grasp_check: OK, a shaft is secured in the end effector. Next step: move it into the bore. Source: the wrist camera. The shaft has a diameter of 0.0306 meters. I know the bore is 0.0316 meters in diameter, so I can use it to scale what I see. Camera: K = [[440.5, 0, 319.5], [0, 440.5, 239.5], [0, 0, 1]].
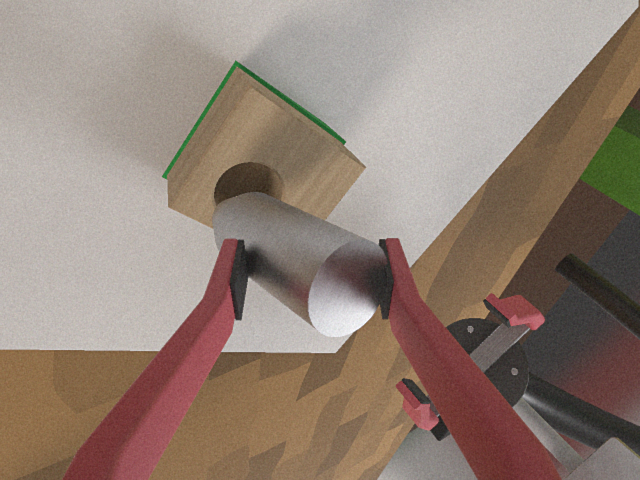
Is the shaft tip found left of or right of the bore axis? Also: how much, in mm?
left, 10.9 mm

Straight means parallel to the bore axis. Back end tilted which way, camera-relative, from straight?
Toward the camera.

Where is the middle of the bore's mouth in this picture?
x=249, y=195

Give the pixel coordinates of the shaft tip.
x=230, y=217

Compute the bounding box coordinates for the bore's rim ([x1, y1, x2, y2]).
[214, 163, 282, 225]

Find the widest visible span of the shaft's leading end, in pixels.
39 px

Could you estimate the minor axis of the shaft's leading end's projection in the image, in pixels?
34 px

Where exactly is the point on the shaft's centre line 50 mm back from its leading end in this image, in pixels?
x=295, y=256

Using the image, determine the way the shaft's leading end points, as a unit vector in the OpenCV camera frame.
[-0.60, -0.30, 0.74]

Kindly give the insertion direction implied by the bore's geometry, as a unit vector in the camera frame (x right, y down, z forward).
[-0.29, -0.51, 0.81]

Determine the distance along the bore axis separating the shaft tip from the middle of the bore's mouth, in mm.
15.7 mm

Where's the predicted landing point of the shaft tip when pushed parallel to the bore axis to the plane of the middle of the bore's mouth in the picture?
x=225, y=201
